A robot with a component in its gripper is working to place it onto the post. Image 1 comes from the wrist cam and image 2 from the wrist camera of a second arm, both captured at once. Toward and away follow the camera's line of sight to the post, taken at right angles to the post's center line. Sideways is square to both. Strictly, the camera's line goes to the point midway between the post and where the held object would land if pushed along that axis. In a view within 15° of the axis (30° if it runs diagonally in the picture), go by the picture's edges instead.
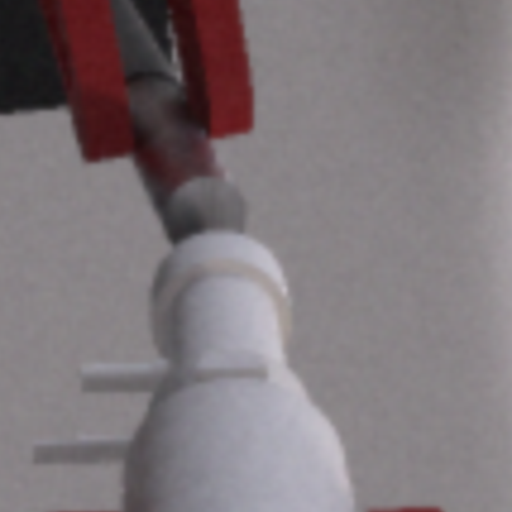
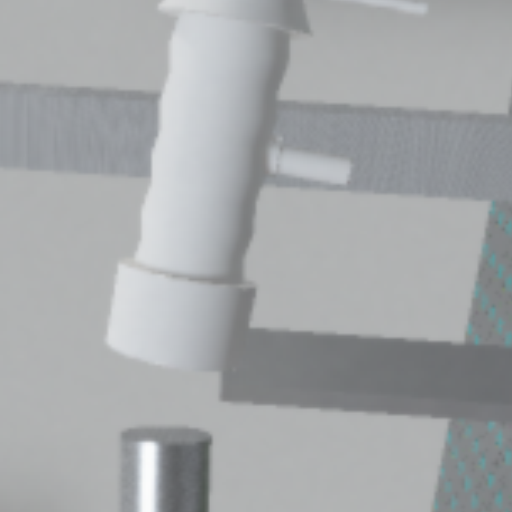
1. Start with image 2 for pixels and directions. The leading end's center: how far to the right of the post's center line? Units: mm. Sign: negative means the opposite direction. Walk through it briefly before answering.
Leading end at (173, 354), post at (165, 434)
Gap along the axis ≈ 6.9 mm
Pushed straight on, it lands at (171, 424)
Its miss has a component of 5.6 px to the right
Scale that way ≈ 10.23 px/mm
Offset = 5.6 / 10.23 = 0.5 mm
Final answer: 0.5
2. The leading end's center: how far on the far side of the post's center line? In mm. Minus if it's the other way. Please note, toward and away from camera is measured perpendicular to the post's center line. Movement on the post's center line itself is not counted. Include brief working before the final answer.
Image 2: leading end at (173, 354), post at (165, 434)
Image 1: leading end at (218, 294), post at (205, 218)
Let g be the gap along the axis, d the offset away from image 2's camera, and s the offset to the right in image 2
s ≈ 0.5 mm
In image 2 it looks 7.8 mm out along the axis: 0.98 g + 0.2 d = 7.8
In image 1 it looks 7.2 mm out along the axis: 0.4 g + 0.86 d - 0.32 s = 7.2
Solving: g = 6.9 mm, d = 5.4 mm
Final answer: 5.4
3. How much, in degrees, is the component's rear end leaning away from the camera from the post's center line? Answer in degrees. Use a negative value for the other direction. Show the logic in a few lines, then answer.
If it were straight, the component would be seen about 82° from end-on
It's seen about 79° from end-on
Its rear end leans 82 - 79 = 3° nearer to the camera, so its leading end points further from the camera
Final answer: -3
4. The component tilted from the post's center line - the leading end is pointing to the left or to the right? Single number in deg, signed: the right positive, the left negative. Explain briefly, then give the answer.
Leading end at (173, 354)
20 mm back along its center line: (212, 142)
If it were straight, that would be at (178, 139)
The difference has a component of 34.3 px to the right
At about 10.82 px/mm, that's 34.3 / 10.82 = 3.2 mm
Its rear end leans asin(3.2 / 20) = 9° that way, so its leading end points to the left
Final answer: -9
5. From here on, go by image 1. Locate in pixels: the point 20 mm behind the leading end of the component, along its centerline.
(225, 376)
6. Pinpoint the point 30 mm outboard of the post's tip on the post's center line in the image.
(270, 341)
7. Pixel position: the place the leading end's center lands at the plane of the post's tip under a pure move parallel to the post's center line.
(205, 267)
